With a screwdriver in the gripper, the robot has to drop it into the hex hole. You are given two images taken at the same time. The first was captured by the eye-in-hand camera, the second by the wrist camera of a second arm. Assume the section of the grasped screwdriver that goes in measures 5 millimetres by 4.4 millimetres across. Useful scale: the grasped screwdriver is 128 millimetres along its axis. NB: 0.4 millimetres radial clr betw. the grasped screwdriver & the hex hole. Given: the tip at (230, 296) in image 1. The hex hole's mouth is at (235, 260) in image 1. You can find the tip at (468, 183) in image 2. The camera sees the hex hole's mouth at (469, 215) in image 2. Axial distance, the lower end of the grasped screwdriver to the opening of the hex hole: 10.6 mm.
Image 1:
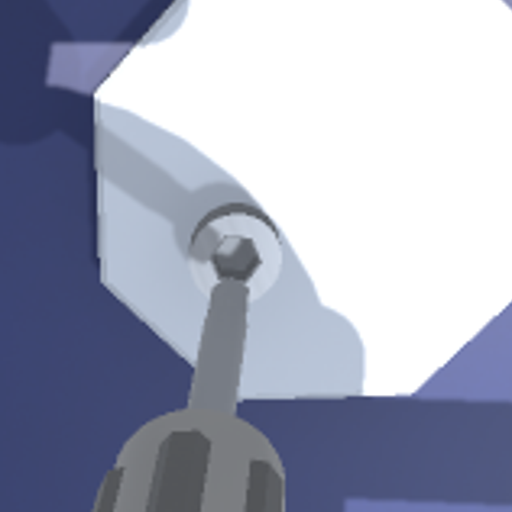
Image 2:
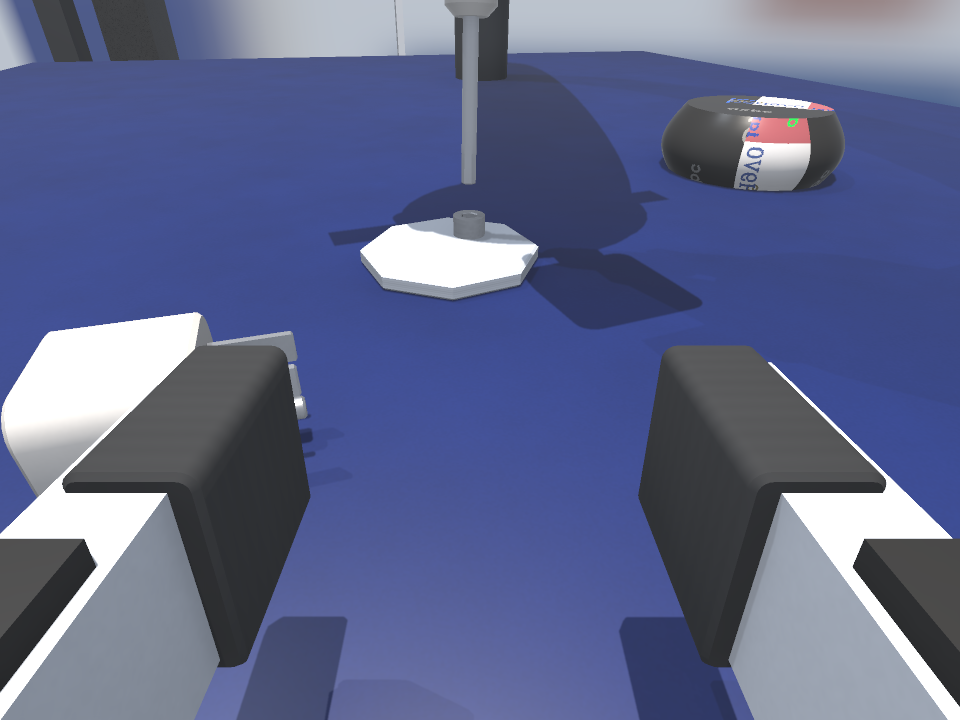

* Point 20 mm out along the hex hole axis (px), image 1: (238, 299)
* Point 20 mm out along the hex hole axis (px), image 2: (468, 157)
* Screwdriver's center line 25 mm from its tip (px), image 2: (469, 105)
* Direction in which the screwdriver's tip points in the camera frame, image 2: [-0.02, 0.90, 0.44]
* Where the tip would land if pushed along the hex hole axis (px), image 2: (468, 213)
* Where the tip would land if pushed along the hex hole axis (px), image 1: (229, 275)
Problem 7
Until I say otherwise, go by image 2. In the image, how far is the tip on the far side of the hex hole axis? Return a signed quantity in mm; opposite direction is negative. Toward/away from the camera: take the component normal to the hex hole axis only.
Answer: 2.1
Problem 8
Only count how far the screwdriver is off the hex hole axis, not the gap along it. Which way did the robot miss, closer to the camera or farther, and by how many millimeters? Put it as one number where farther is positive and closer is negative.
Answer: +2.1 mm
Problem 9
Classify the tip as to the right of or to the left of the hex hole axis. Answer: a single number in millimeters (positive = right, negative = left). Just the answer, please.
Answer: -0.1
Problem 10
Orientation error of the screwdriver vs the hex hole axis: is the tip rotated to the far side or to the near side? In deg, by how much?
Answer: 7° to the near side
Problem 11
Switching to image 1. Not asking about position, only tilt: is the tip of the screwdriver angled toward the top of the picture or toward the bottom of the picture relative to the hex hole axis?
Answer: Up
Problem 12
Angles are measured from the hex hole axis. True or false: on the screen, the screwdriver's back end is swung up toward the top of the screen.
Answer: False
